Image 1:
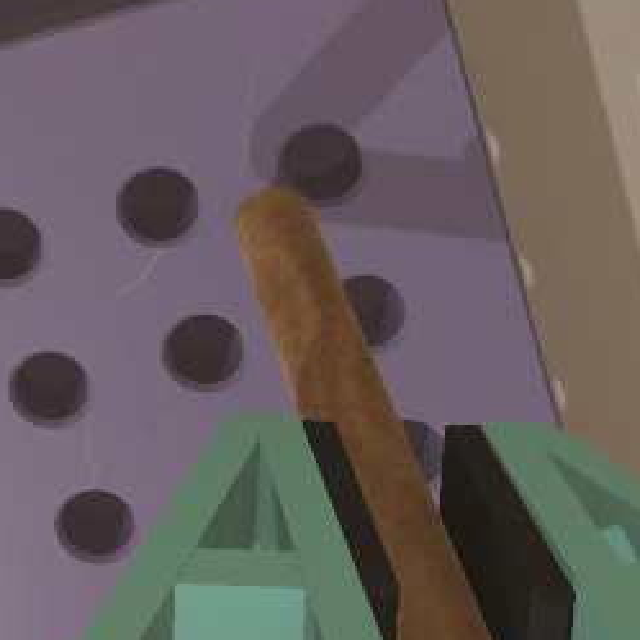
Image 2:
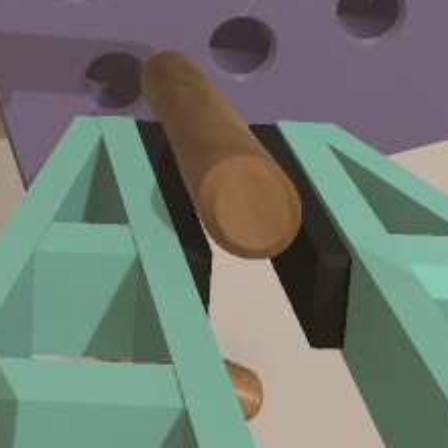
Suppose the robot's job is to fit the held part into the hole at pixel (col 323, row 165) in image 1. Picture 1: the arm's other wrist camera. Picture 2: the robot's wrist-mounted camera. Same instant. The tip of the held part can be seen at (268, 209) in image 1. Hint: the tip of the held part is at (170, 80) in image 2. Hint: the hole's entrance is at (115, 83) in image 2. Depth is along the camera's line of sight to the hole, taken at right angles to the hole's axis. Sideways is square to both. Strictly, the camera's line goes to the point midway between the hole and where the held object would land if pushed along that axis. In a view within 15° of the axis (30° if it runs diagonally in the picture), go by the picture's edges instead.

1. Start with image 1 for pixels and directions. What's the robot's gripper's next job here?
Tilt the held part's rear end 22° to the near side, pivoting on its leading end. Move the held part 5.1 mm right. Then guide it straight in.
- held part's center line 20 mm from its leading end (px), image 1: (355, 437)
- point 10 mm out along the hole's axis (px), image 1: (348, 219)
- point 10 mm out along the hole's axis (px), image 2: (139, 143)
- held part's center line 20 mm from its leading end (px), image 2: (200, 127)
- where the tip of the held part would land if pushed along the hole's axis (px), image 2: (161, 62)
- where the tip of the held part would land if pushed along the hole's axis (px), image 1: (262, 191)
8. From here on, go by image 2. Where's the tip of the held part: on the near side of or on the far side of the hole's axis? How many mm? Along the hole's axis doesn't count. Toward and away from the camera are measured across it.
0.2 mm to the near side
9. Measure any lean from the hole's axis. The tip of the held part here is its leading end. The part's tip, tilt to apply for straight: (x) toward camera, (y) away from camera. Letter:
x
